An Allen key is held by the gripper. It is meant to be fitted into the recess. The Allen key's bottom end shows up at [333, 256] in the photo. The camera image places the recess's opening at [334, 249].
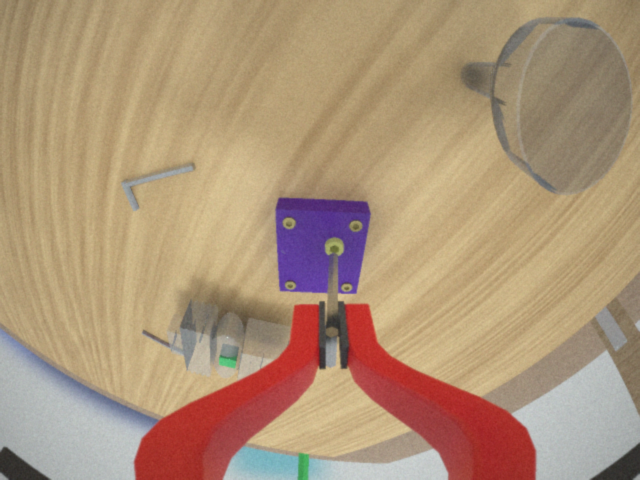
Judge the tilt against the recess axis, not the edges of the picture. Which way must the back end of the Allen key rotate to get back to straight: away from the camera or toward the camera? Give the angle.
Away from the camera, 4°
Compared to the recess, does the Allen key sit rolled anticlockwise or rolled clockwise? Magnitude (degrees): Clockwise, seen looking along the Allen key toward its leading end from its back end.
Hard to tell from this view: somewhere between 15° clockwise and 17° anticlockwise. I'd look again from closer, or from another side.
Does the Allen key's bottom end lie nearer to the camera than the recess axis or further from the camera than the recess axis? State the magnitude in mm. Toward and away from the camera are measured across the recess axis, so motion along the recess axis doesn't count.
3 mm nearer
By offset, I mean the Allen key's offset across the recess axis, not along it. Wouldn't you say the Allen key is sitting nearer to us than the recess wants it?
Yes
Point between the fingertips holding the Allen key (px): [331, 312]
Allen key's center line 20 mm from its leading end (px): [332, 291]
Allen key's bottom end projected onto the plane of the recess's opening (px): [333, 243]
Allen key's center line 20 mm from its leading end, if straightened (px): [335, 294]
